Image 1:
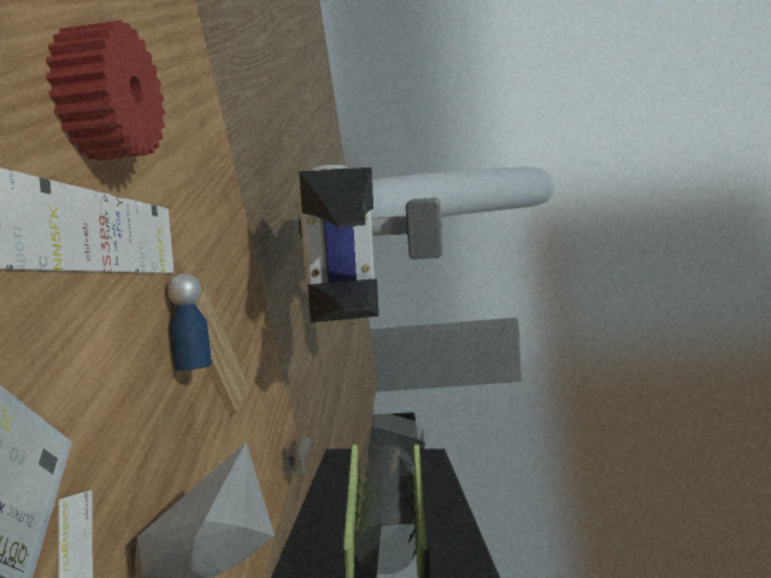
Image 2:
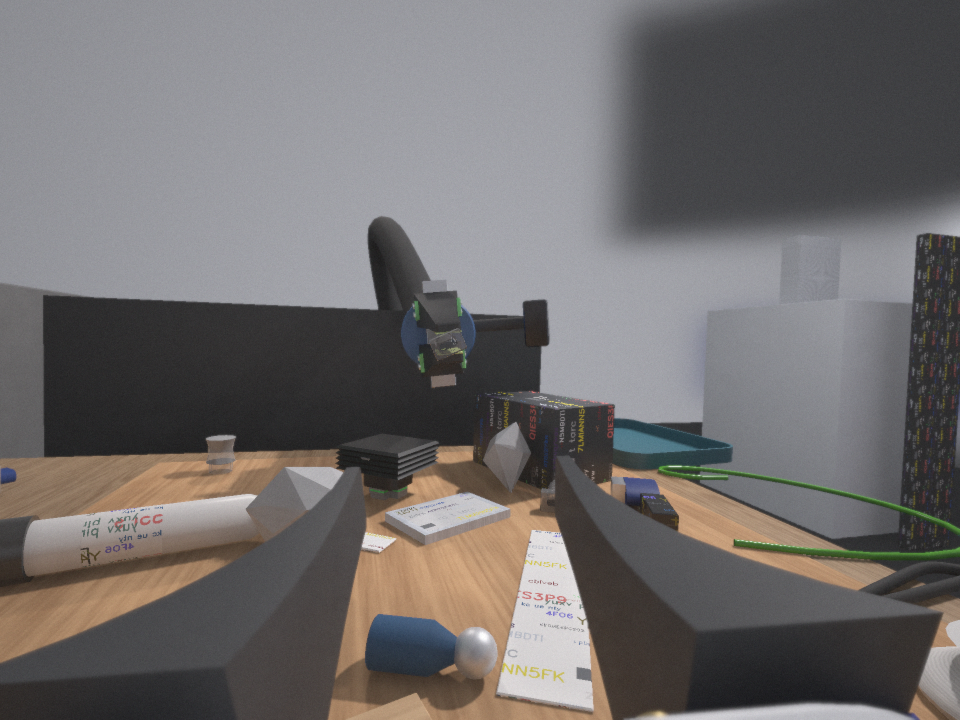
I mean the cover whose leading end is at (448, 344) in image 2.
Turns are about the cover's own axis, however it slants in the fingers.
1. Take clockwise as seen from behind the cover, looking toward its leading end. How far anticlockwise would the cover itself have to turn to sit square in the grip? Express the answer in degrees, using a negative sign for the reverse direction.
+18
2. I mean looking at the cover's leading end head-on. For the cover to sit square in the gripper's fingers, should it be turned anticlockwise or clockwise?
clockwise
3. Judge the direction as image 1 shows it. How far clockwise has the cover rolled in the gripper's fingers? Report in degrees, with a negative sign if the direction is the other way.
+18
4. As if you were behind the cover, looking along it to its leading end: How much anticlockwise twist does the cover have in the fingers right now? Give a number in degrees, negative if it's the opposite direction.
-18
